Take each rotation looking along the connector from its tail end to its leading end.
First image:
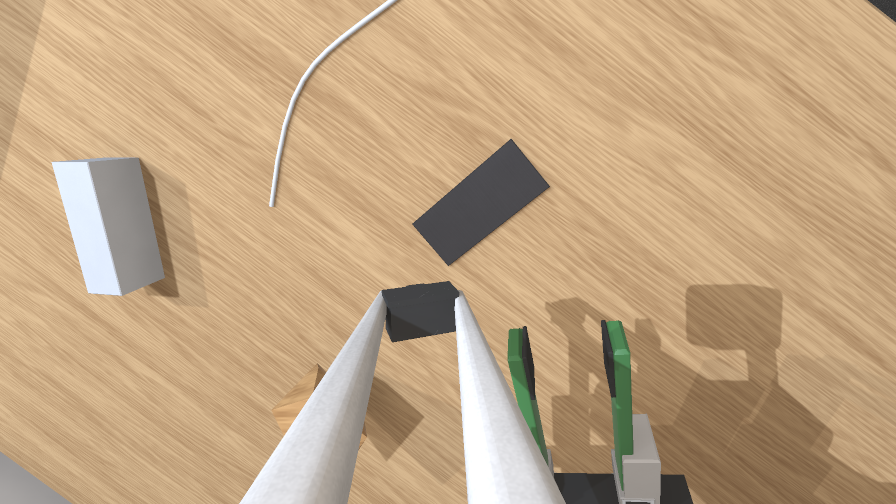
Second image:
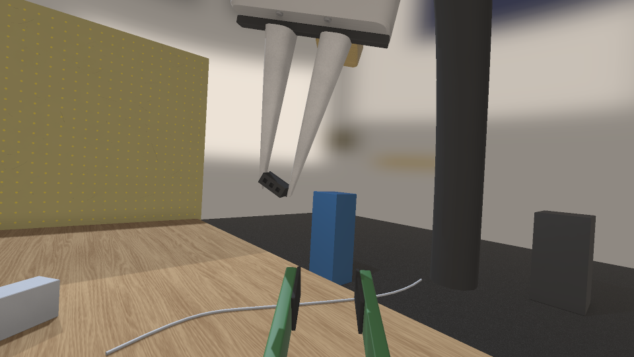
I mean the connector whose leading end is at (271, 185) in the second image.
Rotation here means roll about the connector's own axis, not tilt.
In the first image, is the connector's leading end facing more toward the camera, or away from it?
away

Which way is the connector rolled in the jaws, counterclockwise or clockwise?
counterclockwise
